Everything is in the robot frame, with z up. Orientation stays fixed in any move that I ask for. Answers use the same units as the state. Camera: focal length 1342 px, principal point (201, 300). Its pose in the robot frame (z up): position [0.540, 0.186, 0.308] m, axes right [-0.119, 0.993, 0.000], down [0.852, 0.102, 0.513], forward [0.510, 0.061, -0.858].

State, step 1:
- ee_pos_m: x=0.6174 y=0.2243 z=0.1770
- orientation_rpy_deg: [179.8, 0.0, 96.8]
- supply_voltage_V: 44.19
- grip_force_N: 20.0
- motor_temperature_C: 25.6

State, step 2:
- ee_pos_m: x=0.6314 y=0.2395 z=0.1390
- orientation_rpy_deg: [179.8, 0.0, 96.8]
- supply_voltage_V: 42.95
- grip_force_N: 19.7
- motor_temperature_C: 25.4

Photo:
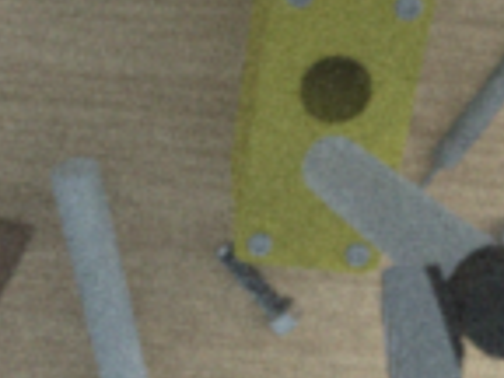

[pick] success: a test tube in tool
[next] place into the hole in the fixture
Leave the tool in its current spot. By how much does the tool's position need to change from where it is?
x=0.0000 y=0.0000 z=0.0000
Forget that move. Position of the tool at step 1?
x=0.6174 y=0.2243 z=0.1770
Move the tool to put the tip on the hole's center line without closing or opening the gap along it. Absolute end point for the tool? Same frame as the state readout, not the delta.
x=0.6239 y=0.2409 z=0.1390
